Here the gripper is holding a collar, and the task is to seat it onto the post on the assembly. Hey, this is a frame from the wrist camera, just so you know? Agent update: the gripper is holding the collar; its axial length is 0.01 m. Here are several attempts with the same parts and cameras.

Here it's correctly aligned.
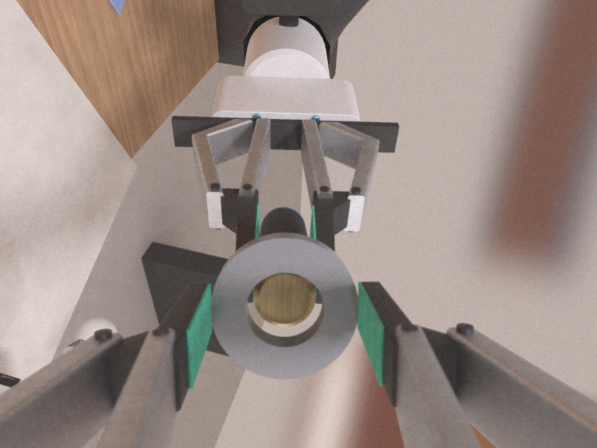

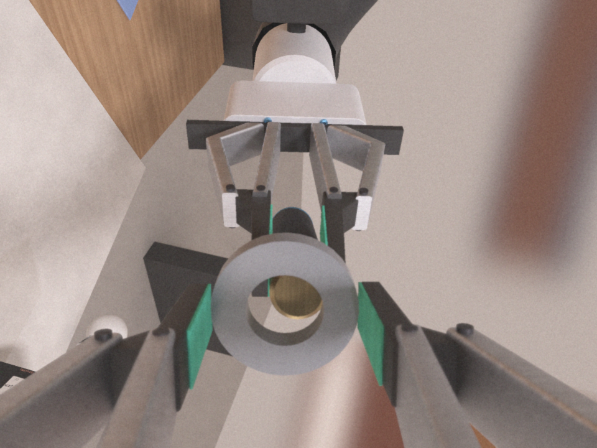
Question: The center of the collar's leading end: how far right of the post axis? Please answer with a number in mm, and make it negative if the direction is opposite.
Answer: -5
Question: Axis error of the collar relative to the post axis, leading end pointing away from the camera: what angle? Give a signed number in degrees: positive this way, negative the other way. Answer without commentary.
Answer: -7
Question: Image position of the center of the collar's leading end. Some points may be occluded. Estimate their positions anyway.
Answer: (285, 299)
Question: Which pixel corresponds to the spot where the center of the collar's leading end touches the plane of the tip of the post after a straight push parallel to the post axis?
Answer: (285, 287)
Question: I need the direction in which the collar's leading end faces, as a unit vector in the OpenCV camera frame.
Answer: [-0.01, -0.30, 0.95]

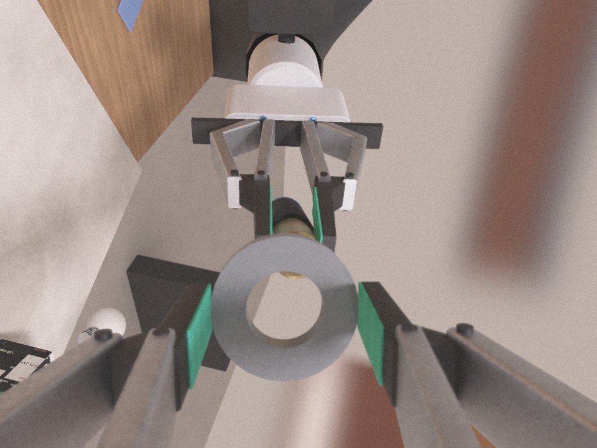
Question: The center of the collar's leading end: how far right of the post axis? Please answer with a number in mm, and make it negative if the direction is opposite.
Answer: -9
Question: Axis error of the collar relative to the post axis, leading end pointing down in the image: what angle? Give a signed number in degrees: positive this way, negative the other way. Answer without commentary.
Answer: 3
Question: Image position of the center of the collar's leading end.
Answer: (284, 303)
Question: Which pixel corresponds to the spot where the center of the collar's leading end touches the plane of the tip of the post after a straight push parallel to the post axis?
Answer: (279, 268)
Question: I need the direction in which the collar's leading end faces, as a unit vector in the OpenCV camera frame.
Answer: [-0.06, -0.11, 0.99]

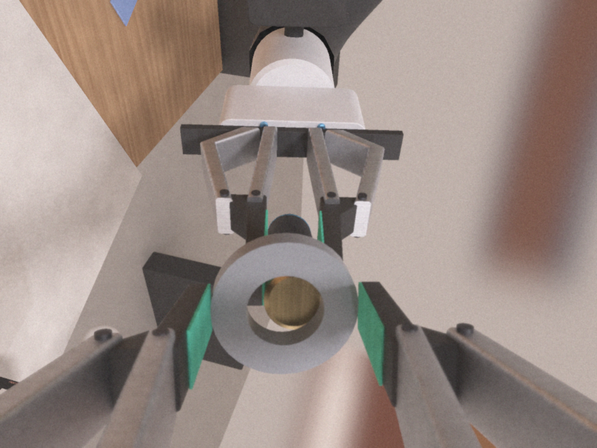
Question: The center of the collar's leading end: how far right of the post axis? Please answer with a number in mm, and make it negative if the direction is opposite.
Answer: -4
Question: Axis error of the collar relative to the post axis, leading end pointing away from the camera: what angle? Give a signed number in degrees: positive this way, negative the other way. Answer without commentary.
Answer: -10
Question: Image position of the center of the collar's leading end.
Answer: (283, 298)
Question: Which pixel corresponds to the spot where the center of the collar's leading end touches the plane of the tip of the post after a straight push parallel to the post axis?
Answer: (283, 294)
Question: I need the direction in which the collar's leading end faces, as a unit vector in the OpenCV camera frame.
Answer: [-0.10, -0.34, 0.94]
